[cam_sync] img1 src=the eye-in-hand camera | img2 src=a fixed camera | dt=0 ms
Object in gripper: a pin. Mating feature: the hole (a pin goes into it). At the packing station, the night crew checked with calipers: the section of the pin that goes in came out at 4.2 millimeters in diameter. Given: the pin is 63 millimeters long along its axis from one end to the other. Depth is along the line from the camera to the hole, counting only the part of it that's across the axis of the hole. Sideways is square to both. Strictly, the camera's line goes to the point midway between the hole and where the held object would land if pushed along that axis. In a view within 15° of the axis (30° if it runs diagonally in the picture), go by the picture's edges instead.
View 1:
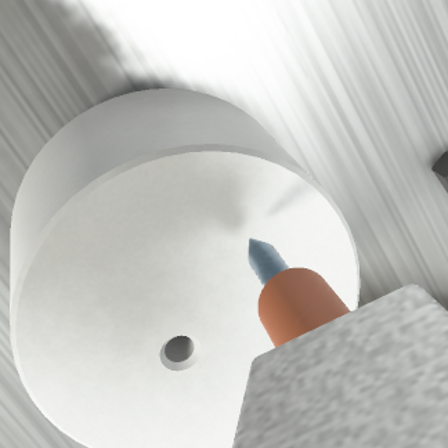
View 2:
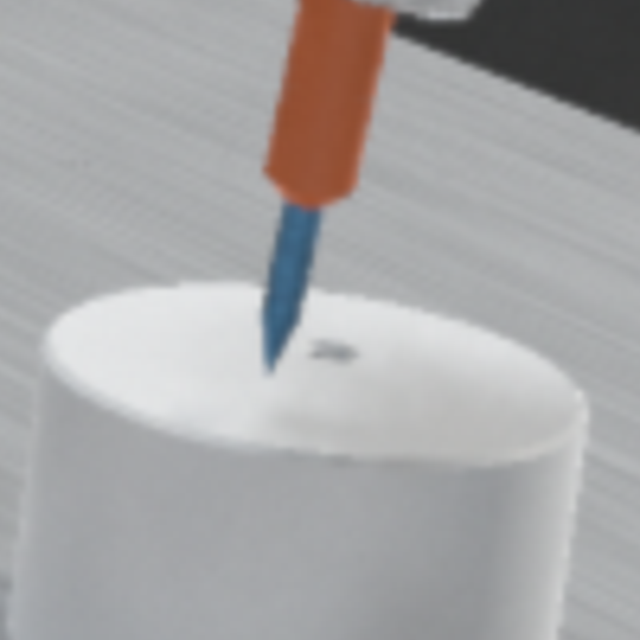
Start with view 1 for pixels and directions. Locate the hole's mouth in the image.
(180, 352)

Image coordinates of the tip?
(251, 240)

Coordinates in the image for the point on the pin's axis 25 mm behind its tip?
(306, 320)

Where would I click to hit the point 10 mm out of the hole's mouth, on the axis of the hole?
(195, 395)

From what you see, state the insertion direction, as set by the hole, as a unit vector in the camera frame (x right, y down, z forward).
[-0.22, -0.27, 0.94]

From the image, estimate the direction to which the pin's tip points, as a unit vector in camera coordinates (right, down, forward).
[-0.17, -0.16, 0.97]

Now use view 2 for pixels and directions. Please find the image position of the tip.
(268, 375)

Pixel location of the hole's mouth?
(328, 350)

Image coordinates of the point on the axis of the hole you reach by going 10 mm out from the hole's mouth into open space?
(341, 256)

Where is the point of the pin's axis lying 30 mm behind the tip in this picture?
(328, 90)

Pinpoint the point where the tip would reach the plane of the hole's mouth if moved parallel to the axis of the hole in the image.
(263, 406)

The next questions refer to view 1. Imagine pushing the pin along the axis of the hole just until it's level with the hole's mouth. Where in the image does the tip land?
(244, 230)

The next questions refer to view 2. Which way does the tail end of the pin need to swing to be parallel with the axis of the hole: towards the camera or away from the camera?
away

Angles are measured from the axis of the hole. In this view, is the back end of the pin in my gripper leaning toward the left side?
No

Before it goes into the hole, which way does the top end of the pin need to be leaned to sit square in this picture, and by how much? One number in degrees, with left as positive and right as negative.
4°

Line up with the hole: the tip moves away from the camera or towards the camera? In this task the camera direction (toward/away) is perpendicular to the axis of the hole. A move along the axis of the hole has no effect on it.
away

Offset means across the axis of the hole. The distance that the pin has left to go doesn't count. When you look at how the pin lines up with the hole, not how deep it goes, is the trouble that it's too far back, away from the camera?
No
